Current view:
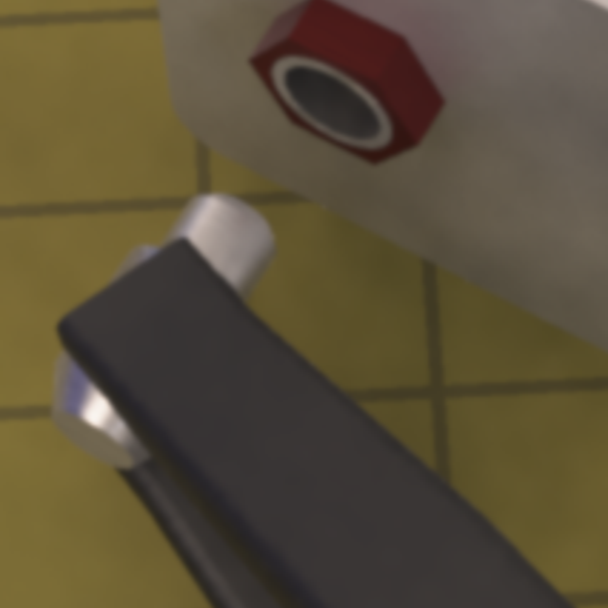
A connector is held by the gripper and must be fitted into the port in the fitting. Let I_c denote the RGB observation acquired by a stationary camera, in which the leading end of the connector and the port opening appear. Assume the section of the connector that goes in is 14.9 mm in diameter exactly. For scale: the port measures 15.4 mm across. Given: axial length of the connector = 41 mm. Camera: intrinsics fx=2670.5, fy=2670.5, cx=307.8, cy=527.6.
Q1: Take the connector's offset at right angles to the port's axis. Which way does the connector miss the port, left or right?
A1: left
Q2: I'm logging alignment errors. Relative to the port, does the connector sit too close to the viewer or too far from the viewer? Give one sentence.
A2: It sits too far from the viewer.
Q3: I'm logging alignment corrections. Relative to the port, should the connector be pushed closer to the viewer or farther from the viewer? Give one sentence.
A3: It should be pushed closer to the viewer.
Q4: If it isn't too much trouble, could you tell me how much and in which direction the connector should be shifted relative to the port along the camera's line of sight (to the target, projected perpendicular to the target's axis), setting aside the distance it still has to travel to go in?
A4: 27 mm toward the camera
